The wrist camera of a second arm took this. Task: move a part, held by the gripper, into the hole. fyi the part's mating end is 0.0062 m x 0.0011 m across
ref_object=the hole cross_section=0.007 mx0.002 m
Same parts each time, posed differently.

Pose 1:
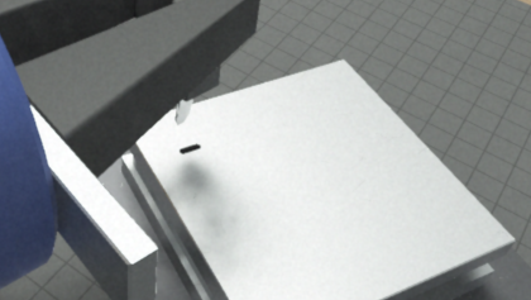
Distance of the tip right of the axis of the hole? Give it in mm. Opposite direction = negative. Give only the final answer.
-4
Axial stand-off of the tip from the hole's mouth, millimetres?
11 mm

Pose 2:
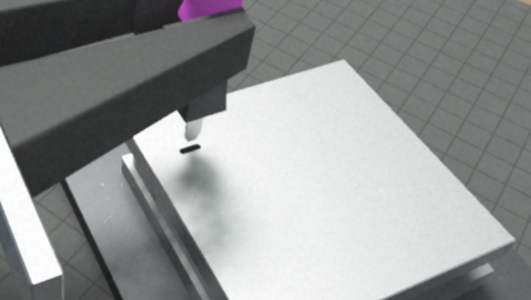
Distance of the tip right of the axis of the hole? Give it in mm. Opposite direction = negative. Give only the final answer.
0
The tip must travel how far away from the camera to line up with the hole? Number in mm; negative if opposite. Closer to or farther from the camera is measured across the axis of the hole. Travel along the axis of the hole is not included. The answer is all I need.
0
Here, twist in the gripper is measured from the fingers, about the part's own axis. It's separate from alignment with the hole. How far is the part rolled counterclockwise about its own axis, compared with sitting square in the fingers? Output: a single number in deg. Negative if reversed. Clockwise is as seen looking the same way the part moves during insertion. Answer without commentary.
0.0
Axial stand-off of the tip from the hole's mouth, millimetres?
4 mm

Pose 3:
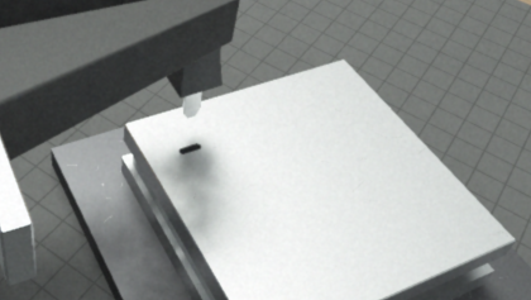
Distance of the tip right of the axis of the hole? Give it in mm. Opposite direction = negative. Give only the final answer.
-1
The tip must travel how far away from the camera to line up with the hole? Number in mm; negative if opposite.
-7
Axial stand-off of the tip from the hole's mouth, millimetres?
7 mm

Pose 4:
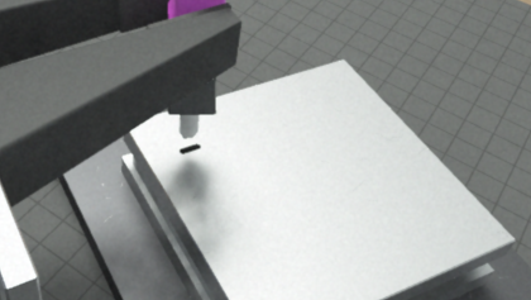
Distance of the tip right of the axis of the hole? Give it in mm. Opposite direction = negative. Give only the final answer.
-1
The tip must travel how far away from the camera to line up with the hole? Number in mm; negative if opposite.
1
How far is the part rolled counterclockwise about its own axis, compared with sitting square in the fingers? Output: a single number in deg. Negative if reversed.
-23.6
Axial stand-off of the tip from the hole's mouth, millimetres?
6 mm

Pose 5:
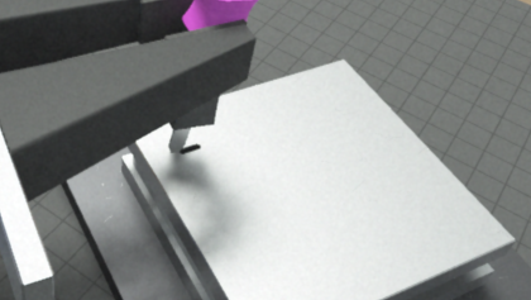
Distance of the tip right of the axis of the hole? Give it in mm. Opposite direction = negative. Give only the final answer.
-5
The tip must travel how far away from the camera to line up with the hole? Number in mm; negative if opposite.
3
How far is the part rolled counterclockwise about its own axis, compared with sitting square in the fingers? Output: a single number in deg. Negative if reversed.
-1.9
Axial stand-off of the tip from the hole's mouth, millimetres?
0 mm

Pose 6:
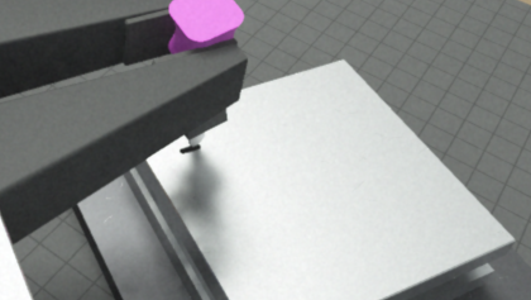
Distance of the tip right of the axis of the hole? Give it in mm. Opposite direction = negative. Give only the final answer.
2
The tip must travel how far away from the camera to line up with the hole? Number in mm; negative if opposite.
-1
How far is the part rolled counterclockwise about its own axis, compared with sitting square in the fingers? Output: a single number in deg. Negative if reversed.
3.6
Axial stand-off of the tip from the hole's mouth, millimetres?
1 mm
